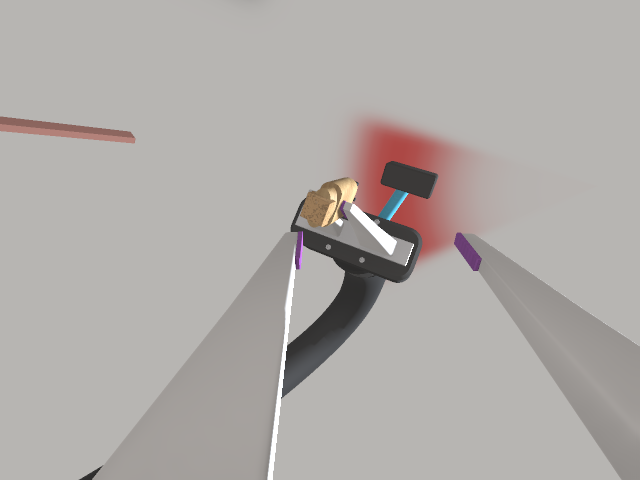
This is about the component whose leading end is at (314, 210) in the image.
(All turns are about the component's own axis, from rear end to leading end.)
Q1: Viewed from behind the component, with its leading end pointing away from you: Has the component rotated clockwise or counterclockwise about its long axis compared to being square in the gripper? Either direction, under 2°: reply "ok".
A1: Counterclockwise
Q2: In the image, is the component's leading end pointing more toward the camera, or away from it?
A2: Toward
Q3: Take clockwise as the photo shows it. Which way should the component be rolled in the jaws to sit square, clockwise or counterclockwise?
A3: Counterclockwise
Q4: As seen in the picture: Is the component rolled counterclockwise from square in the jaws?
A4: No
